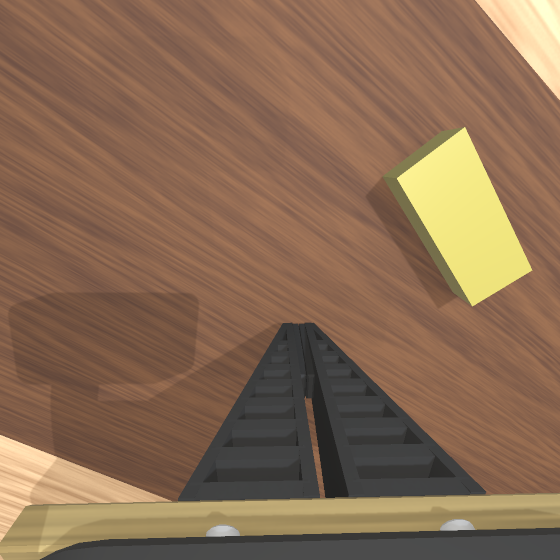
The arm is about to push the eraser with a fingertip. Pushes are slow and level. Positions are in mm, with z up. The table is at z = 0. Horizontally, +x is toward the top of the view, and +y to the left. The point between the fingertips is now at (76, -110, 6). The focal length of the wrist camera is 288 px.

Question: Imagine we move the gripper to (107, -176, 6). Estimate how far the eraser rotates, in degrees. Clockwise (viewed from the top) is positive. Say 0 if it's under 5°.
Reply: -39

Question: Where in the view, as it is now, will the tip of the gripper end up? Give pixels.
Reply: (490, 252)

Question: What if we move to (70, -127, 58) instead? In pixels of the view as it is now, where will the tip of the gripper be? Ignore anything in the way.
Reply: (394, 484)
